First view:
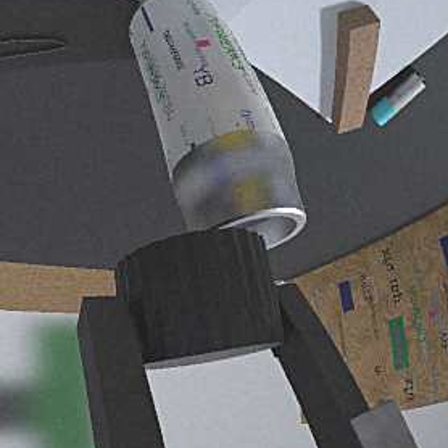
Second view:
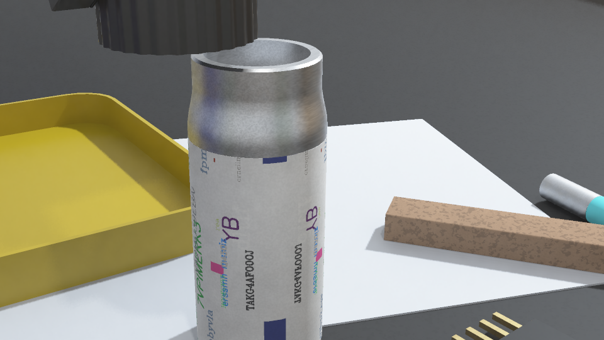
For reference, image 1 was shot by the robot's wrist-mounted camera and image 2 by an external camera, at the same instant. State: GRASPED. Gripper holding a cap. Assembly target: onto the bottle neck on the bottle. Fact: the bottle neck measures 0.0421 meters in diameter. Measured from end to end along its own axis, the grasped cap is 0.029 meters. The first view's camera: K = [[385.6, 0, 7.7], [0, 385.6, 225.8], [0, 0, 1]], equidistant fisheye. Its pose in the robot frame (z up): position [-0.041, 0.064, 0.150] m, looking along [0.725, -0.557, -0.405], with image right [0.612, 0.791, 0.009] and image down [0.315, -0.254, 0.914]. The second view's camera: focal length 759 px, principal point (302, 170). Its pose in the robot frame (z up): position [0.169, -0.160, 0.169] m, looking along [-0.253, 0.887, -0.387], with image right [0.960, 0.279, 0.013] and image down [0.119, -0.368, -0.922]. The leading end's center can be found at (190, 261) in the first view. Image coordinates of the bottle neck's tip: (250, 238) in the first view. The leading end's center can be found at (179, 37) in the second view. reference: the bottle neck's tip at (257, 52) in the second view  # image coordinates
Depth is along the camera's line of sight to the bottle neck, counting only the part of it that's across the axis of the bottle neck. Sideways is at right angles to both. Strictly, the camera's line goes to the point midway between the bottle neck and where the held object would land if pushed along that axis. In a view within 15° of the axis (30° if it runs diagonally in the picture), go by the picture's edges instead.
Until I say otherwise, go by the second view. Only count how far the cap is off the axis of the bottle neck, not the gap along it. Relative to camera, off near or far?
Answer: Near

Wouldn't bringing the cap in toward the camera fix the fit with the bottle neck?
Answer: No

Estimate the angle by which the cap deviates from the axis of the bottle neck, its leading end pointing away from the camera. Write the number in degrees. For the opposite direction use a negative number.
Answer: -1

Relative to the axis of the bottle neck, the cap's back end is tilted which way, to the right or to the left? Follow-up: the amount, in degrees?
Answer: 1° left

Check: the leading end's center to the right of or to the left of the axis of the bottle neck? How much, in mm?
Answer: 23.7 mm left

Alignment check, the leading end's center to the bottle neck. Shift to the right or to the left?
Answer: Right
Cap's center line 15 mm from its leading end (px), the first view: (198, 310)
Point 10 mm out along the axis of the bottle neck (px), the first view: (256, 266)
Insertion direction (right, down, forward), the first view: [-0.01, -0.91, 0.40]
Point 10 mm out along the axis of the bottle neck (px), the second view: (256, 21)
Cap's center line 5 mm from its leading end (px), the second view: (178, 20)
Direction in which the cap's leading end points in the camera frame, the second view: [0.00, 0.93, 0.37]
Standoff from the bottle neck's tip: 7.6 mm
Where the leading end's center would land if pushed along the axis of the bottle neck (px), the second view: (180, 62)
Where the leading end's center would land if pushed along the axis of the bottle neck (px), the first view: (185, 237)
